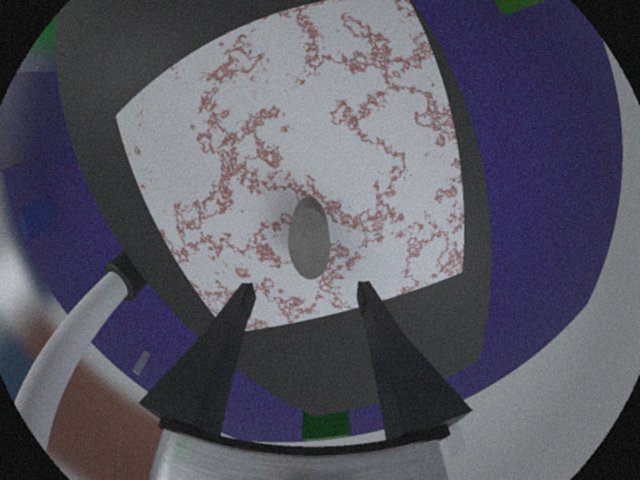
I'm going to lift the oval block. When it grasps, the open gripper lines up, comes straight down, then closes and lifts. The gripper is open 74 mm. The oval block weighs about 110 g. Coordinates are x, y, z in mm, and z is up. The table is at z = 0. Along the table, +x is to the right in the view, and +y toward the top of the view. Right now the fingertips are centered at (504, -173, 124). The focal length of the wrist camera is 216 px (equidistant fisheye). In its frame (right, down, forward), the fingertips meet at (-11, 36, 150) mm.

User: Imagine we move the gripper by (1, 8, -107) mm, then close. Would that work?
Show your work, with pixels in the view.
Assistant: Open fingertips: (277, 224) and (343, 223)
Their height above the table: 17 mm
Way in: clear.
The fingers overlap it by 24 mm from their tips.
Width at the pads: 43 mm
Once gripped, the pads press on it head-on.
Weight: about 110 g
Center of mass: (309, 238), 16 mm horizontally from the middle of where it's gripped
The pads can hold that.
Answer: Yes

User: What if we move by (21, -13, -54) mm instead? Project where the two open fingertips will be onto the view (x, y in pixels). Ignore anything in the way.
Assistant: (291, 265) and (368, 263)

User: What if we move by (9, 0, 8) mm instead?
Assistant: (264, 297) and (371, 295)

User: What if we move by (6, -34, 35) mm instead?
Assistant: (261, 357) and (366, 356)

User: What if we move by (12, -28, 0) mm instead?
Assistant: (275, 317) and (368, 315)
